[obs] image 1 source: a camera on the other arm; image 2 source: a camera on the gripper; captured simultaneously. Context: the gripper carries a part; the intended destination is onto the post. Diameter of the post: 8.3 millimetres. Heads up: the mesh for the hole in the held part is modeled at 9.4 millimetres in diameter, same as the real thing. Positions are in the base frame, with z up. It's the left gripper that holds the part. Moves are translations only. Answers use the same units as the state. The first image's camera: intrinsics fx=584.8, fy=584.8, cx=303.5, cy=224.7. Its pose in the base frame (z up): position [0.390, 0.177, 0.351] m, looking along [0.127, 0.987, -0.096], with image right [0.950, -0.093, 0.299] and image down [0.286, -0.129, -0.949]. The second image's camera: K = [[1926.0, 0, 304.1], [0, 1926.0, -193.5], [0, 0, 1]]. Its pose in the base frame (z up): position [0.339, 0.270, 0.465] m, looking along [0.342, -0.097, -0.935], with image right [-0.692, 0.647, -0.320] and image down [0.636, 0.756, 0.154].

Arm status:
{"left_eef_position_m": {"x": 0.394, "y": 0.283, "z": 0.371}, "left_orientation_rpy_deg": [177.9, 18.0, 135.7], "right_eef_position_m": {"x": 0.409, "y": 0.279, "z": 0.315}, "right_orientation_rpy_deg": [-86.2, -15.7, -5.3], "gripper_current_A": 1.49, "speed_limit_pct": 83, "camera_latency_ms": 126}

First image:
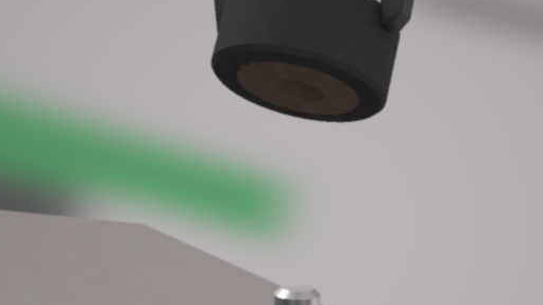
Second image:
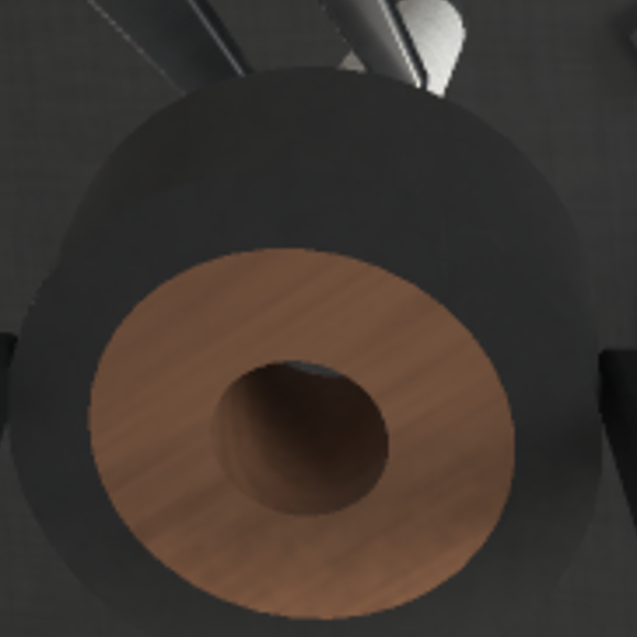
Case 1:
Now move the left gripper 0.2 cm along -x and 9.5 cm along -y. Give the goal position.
{"x": 0.392, "y": 0.188, "z": 0.371}

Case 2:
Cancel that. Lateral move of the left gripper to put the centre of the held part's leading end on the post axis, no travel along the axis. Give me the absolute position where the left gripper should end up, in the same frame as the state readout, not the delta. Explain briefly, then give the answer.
Now at {"x": 0.394, "y": 0.283, "z": 0.371}
Move by {"x": 0.001, "y": -0.004, "z": 0.000}
x: 0.394 + 0.001 = 0.395
y: 0.283 - 0.004 = 0.279
z: 0.371 + 0.000 = 0.371
So: {"x": 0.395, "y": 0.279, "z": 0.371}
